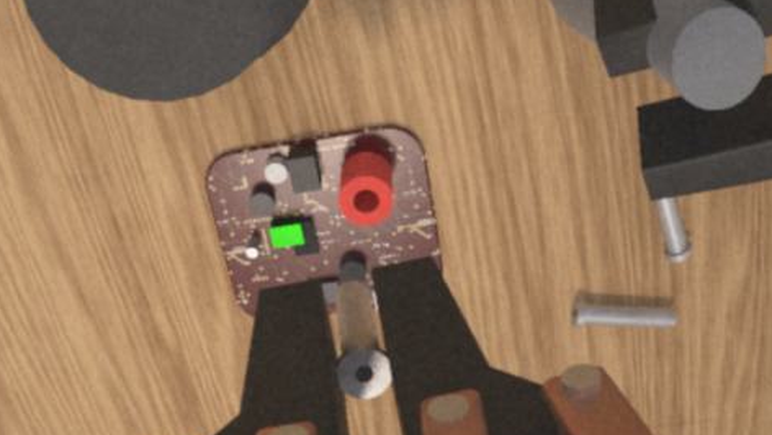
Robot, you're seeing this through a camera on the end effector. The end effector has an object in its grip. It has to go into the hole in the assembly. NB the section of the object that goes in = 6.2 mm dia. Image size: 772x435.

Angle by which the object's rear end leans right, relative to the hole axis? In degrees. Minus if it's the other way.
4
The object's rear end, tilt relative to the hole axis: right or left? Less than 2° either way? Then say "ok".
Right
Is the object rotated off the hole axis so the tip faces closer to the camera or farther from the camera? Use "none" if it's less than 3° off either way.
Farther
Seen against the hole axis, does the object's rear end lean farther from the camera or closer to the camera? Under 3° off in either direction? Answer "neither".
Closer
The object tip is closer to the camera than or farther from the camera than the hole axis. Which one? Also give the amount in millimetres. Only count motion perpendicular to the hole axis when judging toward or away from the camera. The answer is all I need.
Closer, 10 mm
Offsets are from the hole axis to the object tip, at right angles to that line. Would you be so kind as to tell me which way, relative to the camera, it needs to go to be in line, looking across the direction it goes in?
Away from the camera
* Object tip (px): (352, 296)
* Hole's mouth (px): (366, 201)
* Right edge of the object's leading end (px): (369, 296)
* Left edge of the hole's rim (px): (352, 201)
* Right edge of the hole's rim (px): (379, 201)
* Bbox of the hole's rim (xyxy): [352, 189, 379, 213]
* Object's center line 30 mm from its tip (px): (363, 370)
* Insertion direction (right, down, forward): [0.11, -0.31, 0.94]
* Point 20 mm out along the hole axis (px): (365, 239)
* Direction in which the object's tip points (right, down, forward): [0.04, -0.14, 0.99]
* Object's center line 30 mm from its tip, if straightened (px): (347, 400)
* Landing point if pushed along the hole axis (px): (356, 165)
